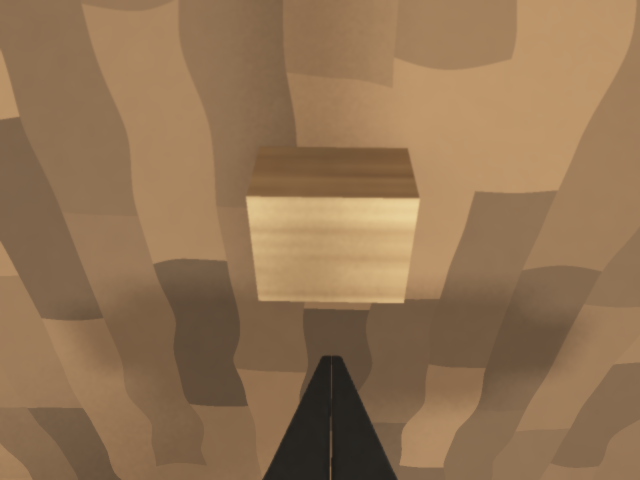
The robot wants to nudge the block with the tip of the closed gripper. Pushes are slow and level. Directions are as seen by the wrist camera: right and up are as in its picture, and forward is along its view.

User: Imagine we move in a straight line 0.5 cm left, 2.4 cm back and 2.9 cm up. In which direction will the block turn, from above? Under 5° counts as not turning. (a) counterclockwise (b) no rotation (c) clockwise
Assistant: c

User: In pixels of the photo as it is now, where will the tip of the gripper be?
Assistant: (307, 248)

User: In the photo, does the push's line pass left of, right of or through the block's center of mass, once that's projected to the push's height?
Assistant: Left of it

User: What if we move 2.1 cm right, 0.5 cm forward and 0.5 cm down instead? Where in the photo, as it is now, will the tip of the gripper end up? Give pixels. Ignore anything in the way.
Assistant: (411, 376)
